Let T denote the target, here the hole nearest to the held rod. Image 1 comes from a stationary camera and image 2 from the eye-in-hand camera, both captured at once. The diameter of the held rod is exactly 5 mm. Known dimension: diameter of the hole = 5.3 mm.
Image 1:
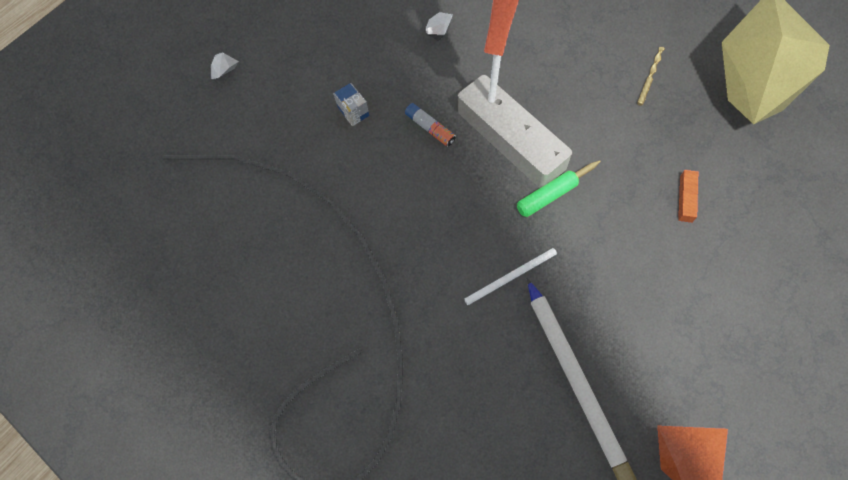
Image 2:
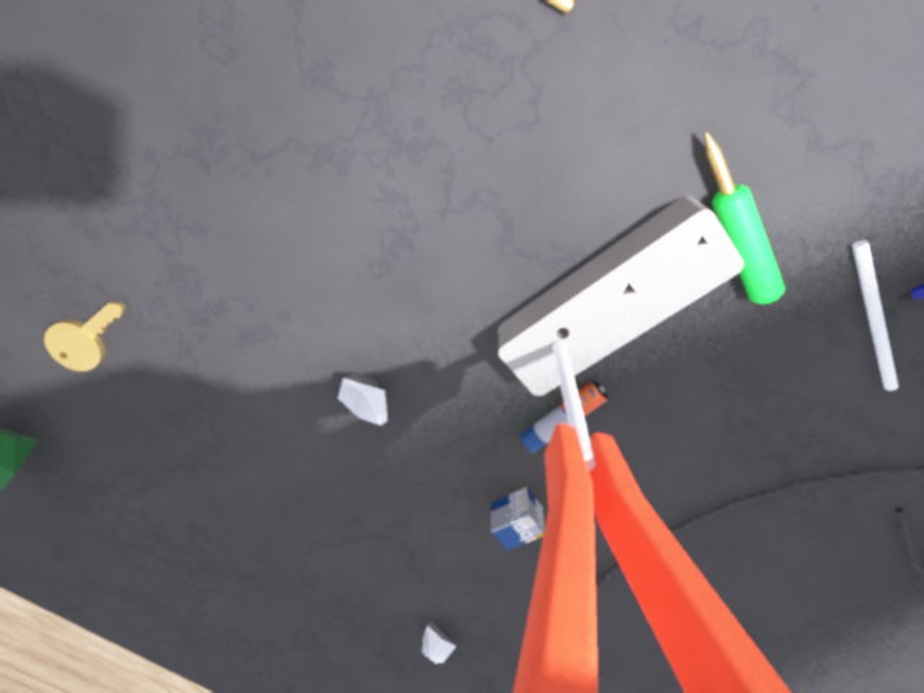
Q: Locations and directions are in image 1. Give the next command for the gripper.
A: Shift the held rod 0.0054 m to the right. Then push it straight in.
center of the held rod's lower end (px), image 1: (491,99)
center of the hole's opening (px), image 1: (498,101)
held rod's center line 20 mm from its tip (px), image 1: (493,83)
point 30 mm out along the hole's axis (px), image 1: (501,76)
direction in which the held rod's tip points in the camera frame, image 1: [0.01, 0.38, 0.93]
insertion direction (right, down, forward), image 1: [0.04, 0.38, 0.93]
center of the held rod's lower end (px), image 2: (559,346)
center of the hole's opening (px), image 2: (562,333)
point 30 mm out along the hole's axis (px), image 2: (572,372)
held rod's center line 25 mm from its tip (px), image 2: (566,378)
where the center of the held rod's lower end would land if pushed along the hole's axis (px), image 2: (558,345)
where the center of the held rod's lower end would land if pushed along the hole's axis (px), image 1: (491,100)
